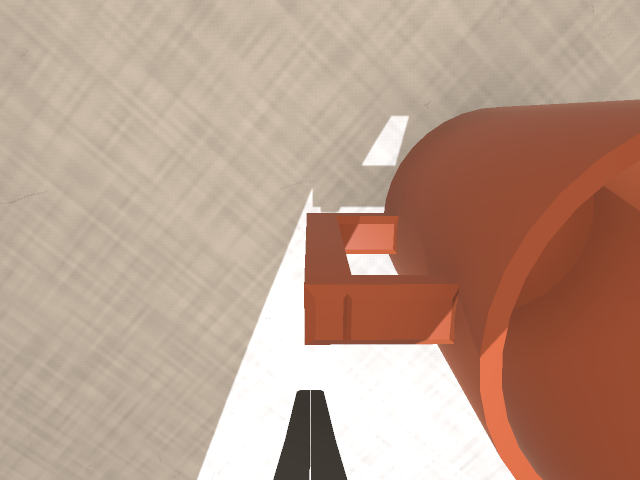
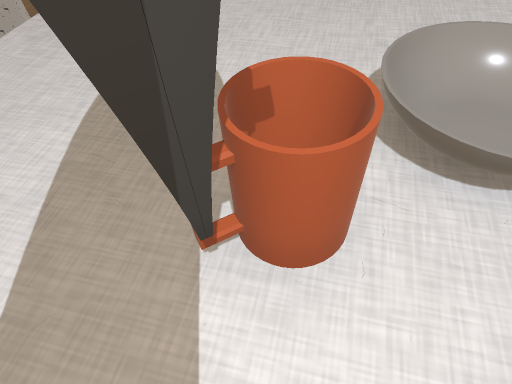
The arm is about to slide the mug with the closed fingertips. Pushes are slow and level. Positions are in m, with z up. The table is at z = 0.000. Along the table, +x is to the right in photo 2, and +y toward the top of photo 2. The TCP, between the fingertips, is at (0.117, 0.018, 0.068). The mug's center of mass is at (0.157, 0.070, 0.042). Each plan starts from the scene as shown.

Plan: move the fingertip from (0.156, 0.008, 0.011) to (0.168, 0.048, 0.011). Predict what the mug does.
It slides, and turns counterclockwise by about 25° (seen from above).

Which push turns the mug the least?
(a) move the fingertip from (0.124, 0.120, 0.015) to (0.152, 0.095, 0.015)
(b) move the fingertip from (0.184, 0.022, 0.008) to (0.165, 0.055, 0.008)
(b)

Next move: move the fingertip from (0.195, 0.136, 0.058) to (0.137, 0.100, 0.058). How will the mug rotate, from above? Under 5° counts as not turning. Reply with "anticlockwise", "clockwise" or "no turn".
anticlockwise

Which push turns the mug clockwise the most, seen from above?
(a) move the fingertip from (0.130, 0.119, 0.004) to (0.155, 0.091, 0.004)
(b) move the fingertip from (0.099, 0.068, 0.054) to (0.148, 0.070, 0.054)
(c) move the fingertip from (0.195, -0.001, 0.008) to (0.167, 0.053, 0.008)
(a)

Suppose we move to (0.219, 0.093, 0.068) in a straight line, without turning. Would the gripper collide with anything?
Yes.

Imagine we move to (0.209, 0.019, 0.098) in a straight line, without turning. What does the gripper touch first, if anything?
Nothing

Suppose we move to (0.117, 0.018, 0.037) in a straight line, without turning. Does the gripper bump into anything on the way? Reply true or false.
false

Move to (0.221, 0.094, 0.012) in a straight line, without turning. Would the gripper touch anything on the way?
Yes.
